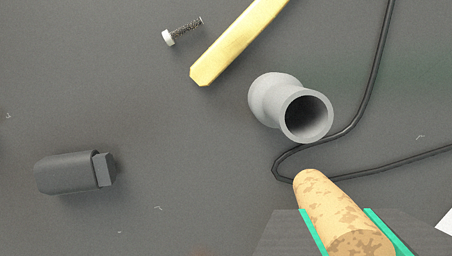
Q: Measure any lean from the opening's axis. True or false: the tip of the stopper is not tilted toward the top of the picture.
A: False

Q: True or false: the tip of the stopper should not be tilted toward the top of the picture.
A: True

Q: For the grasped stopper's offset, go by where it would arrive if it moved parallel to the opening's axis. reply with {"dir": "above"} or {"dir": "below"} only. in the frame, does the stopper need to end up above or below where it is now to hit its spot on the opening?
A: {"dir": "above"}
